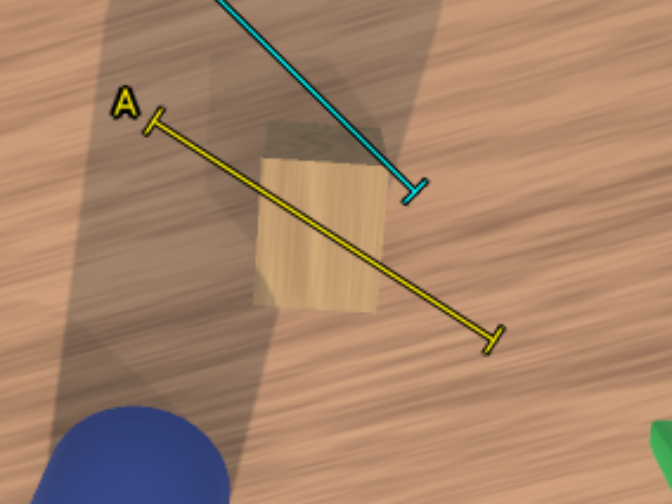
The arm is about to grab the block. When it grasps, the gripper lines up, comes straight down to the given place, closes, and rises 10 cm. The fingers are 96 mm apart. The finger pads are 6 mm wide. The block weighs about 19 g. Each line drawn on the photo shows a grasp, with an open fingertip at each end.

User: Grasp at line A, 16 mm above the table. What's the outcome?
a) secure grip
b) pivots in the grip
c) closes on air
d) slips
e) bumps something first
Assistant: a
